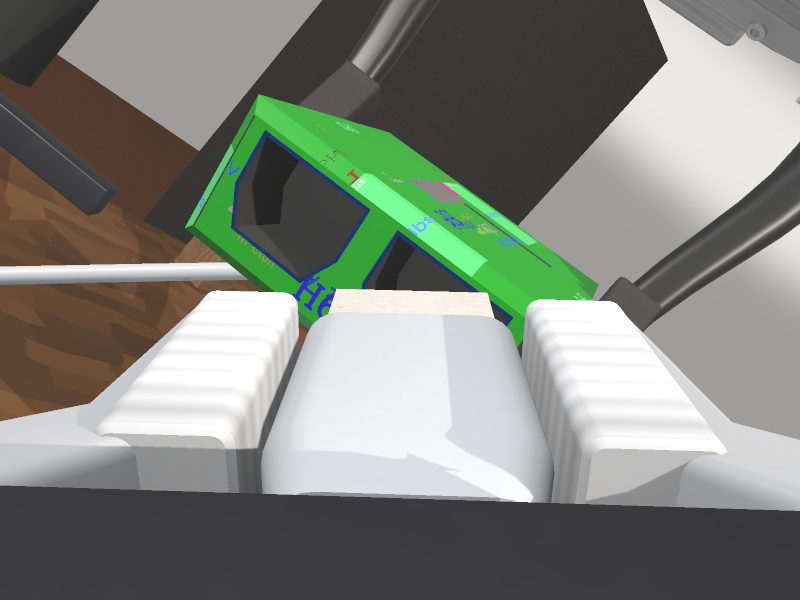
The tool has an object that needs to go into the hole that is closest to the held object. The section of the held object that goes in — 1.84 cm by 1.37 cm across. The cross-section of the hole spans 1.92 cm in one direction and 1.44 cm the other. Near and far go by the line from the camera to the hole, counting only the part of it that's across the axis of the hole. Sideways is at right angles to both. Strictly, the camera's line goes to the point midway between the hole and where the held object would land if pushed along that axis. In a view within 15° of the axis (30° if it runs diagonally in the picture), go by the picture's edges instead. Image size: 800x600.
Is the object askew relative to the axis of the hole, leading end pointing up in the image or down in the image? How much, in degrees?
up, 20 degrees
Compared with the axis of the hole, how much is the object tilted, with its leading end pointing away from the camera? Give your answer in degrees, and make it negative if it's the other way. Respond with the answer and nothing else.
8
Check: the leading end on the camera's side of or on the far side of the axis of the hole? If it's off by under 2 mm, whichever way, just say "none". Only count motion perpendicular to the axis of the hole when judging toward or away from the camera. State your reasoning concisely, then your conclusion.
Leading end at [410, 340], hole at [423, 316]
Gap along the axis ≈ 11.5 mm
Pushed straight in, it lands at [435, 325]
Its miss has a component of 5.8 px towards the camera
Scale that way ≈ 6.67 px/mm
Offset = 5.8 / 6.67 = 0.9 mm
Final answer: none
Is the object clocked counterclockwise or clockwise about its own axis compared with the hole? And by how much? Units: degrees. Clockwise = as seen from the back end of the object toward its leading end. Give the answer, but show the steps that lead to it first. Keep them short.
Across its leading end, its midline runs from [337, 338] to [483, 343]
Matched to the hole, that would run from [348, 303] to [470, 377]
So it's rolled about 32° counterclockwise
Final answer: counterclockwise, 32 degrees
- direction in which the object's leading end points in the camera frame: [0.03, -0.35, 0.94]
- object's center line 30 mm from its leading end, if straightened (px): [302, 406]
